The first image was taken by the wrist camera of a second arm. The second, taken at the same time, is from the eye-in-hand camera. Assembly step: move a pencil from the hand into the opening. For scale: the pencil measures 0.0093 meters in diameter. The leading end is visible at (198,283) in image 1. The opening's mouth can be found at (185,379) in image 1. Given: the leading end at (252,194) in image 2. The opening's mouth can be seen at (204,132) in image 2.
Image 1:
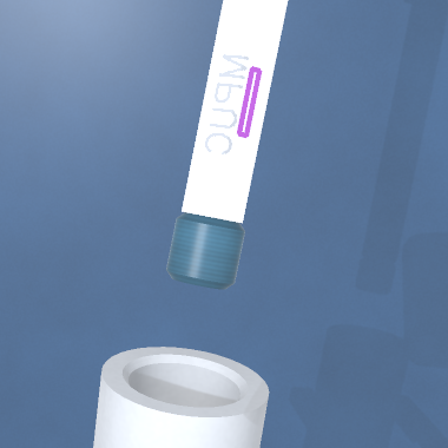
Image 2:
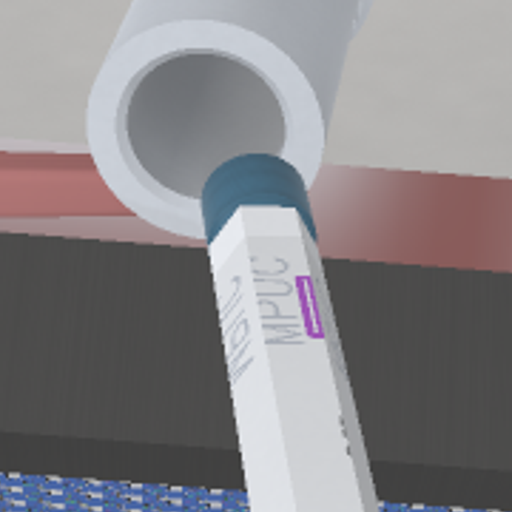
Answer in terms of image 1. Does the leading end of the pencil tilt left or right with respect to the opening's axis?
Left
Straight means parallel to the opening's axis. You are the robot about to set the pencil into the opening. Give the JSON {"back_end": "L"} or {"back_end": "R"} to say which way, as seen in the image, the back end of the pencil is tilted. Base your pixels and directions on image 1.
{"back_end": "R"}
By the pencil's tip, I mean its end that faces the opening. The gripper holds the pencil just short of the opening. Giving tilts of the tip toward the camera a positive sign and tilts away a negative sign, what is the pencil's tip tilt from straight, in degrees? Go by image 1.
+13°
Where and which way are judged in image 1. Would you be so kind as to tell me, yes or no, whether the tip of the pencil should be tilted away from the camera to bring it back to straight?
Yes
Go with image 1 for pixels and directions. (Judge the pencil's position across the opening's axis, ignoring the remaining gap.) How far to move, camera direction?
5.9 mm toward the camera.
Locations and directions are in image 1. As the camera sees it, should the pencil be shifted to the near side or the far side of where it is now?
the near side
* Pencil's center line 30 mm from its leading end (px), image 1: (244,57)
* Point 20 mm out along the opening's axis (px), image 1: (205,232)
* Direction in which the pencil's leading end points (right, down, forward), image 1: [-0.19, 0.98, 0.10]
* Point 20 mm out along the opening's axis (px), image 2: (169,231)
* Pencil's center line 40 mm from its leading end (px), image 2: (307,472)
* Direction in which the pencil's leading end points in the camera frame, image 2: [-0.11, -0.56, 0.82]
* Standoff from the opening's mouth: 11.4 mm
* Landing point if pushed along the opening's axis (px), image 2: (268,139)
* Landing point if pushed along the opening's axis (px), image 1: (187,362)
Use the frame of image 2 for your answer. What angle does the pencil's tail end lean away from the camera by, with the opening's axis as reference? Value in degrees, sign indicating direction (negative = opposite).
0
